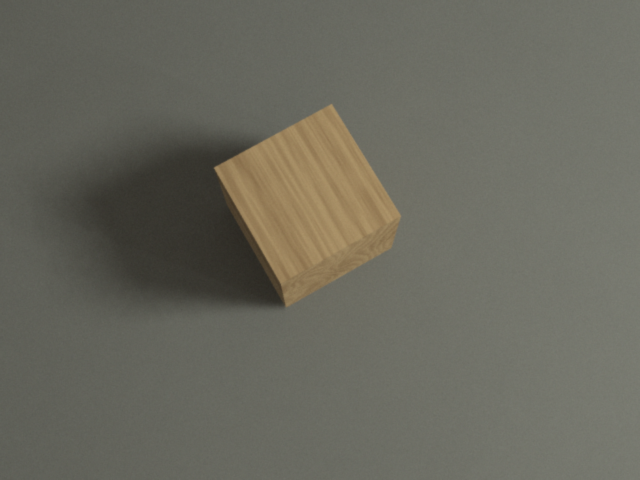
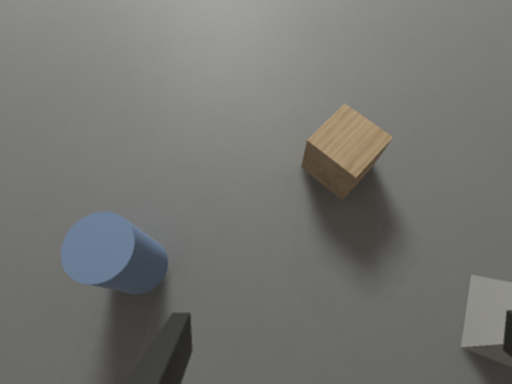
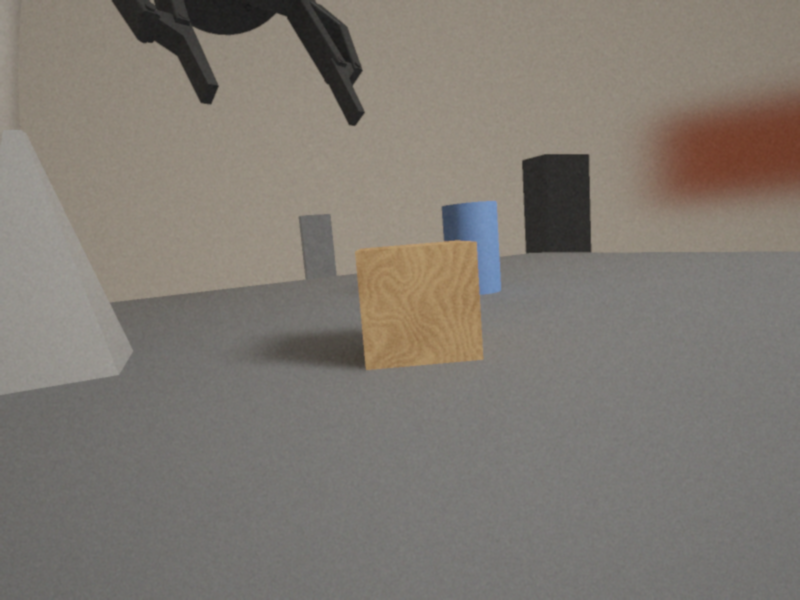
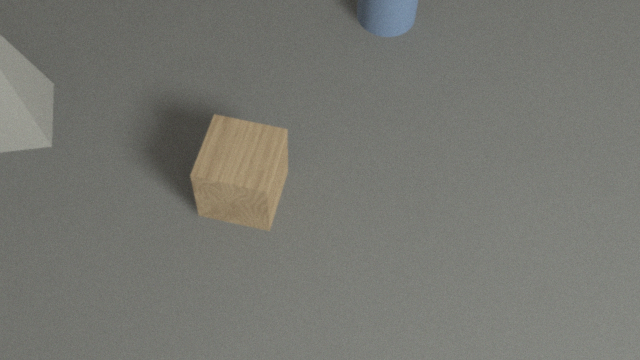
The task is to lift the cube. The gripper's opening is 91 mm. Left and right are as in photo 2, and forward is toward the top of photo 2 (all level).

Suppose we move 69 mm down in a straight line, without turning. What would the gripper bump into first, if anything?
Nothing
